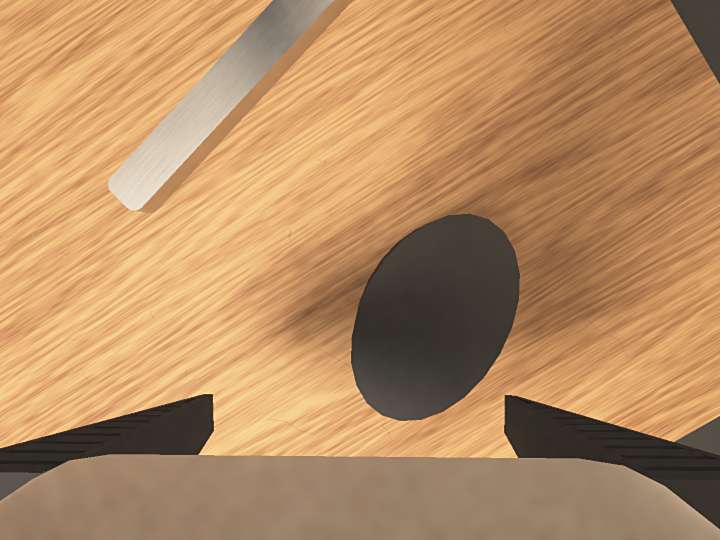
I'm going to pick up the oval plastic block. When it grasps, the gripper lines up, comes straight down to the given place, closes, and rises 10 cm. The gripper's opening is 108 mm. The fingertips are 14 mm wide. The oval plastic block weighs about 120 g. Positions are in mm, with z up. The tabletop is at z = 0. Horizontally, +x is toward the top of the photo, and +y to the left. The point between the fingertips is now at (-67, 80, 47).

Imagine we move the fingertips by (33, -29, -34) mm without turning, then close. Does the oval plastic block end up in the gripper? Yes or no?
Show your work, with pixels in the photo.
Open fingertips: (306, 311) and (541, 310)
Their height above the table: 13 mm
Way in: clear.
The fingers overlap it by 17 mm from their tips.
Width at the pads: 68 mm
Once gripped, the pads press on it head-on.
Weight: about 120 g
Center of mass: (428, 312), 1 mm horizontally from the middle of where it's gripped
The pads can hold that.
Answer: Yes
